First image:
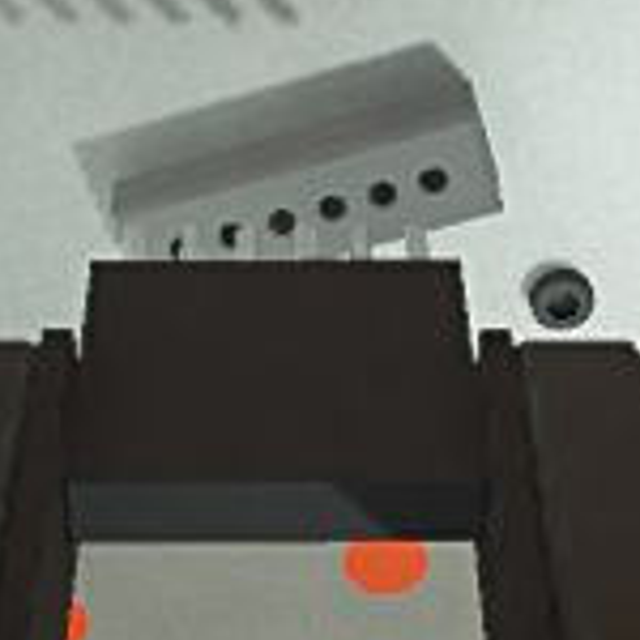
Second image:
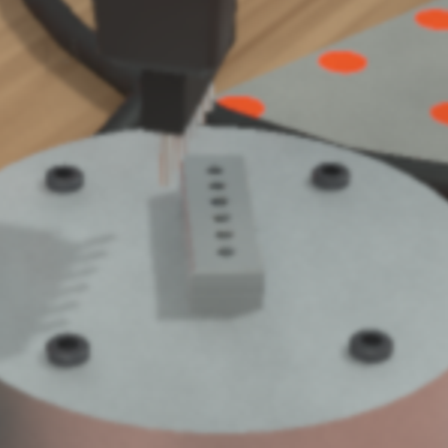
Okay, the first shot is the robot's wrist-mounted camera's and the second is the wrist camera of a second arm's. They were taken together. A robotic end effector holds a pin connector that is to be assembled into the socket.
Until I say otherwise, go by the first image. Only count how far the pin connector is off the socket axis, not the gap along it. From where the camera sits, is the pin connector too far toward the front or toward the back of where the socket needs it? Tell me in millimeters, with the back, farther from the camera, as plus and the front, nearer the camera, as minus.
-4 mm

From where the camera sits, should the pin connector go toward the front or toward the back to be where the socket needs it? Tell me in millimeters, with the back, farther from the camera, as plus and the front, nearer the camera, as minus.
+4 mm

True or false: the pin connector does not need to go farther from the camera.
False

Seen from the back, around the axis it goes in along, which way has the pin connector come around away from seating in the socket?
Clockwise

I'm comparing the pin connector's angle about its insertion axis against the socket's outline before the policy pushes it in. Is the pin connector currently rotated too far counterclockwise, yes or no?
No.

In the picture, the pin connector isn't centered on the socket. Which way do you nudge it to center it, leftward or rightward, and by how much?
Rightward, 2 mm

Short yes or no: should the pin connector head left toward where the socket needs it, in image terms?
No
